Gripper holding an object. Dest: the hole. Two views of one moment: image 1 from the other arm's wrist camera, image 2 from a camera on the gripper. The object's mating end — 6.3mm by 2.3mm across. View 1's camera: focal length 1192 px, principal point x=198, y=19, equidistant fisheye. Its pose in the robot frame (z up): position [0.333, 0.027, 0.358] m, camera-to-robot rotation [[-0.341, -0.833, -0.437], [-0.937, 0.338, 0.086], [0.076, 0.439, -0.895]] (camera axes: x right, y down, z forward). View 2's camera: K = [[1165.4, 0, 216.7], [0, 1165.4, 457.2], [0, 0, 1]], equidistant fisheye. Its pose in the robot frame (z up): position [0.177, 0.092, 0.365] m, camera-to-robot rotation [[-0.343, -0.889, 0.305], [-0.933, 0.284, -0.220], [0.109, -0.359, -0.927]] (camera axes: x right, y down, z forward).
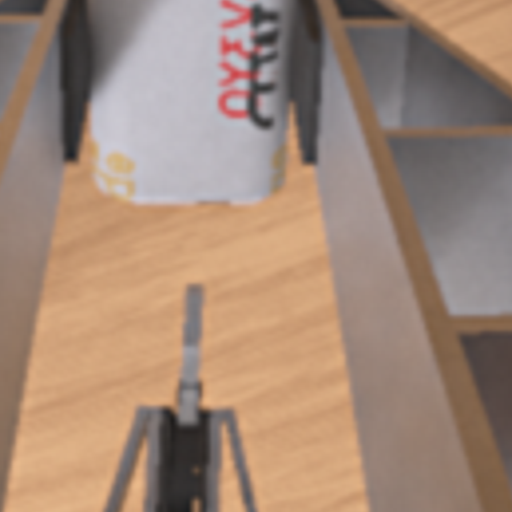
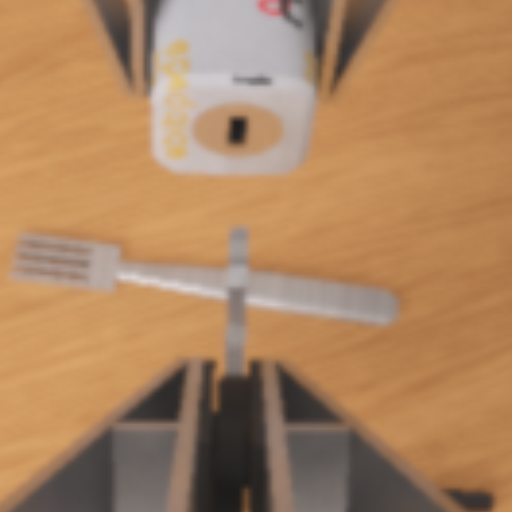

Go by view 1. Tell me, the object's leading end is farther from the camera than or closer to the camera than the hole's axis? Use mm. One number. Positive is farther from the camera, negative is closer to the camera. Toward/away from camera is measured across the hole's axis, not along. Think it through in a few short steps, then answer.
View 1: tip at x=194, y=289, hole at x=195, y=157
View 2: tip at x=239, y=231, hole at x=237, y=130
Let g be the gap along the axis, d the offset away from view 1's camera, and s the offset to the right in view 1
s ≈ 0.1 mm
In view 1 it looks 16.2 mm out along the axis: 0.83 g - 0.55 d = 16.2
In view 2 it looks 12.4 mm out along the axis: 0.8 g + 0.59 d + 0.02 s = 12.4
Solving: g = 17.6 mm, d = -2.9 mm
So: -2.9
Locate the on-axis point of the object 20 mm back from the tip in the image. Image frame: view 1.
x=188, y=402
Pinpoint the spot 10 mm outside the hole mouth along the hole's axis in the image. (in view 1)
x=194, y=225
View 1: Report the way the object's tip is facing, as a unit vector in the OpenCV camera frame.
[0.04, -0.89, -0.45]
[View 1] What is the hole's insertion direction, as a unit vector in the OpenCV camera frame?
[0.01, -0.89, -0.45]
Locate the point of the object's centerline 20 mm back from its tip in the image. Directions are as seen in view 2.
x=234, y=379
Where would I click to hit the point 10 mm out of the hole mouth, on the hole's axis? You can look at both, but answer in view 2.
x=237, y=192
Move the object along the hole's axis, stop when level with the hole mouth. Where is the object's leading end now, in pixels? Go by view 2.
x=239, y=117
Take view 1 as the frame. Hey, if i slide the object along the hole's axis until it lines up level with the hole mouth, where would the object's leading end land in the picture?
x=196, y=170
